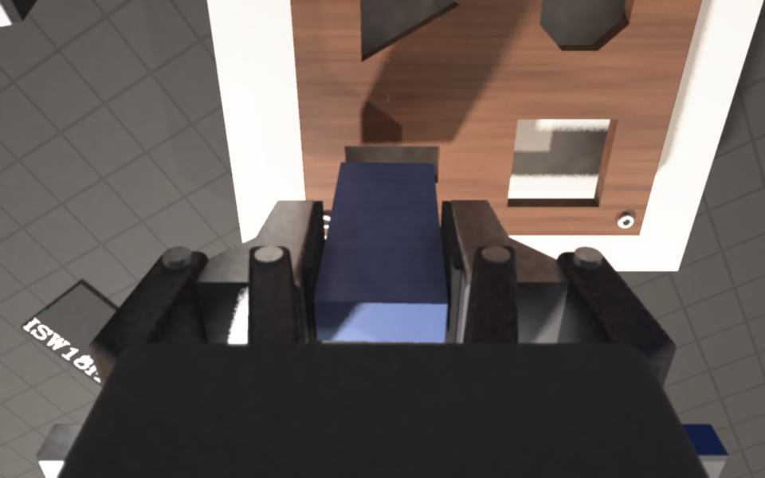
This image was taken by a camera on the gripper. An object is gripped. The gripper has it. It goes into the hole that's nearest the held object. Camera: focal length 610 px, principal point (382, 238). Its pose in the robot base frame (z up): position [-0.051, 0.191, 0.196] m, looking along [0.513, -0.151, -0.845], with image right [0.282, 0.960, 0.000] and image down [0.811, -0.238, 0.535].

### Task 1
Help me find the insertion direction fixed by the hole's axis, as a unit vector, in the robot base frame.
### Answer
[0.00, 0.00, -1.00]
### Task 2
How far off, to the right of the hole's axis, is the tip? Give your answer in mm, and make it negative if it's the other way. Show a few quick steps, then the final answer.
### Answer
Tip at (386, 178), hole at (392, 165)
Gap along the axis ≈ 8.8 mm
Pushed straight in, it lands at (386, 163)
Its miss has a component of 5.3 px to the left
Scale that way ≈ 3.76 px/mm
Offset = 5.3 / 3.76 = 1.4 mm
Answer: -1.4
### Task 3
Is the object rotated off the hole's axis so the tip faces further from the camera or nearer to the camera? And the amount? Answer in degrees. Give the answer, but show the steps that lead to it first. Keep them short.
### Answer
If it were straight, the object would be seen about 27° from end-on
It's seen about 27° from end-on
Its back end leans 27 - 27 = 0°
Answer: 0°
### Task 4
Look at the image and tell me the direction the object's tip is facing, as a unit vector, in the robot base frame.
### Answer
[0.01, 0.02, -1.00]
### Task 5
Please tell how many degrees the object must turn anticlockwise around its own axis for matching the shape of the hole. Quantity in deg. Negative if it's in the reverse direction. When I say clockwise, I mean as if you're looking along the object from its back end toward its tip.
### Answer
0
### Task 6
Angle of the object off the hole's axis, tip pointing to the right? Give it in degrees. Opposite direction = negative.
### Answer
+1
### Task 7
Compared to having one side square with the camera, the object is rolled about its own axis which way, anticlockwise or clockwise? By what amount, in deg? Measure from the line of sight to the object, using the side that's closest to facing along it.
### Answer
anticlockwise, 2°
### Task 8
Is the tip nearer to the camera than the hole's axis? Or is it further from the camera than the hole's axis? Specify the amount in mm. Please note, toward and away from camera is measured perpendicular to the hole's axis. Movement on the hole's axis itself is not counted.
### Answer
nearer, 0.5 mm
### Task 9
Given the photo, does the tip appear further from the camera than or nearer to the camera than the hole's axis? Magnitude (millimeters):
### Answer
nearer, 0.5 mm
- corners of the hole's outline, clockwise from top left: (344, 146), (439, 146), (437, 183), (345, 183)
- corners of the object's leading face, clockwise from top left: (340, 161), (433, 162), (431, 194), (342, 193)
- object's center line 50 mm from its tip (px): (381, 300)
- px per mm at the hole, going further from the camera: 3.4
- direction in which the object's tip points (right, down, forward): [0.03, -0.53, 0.85]
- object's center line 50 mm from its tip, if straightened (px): (388, 300)
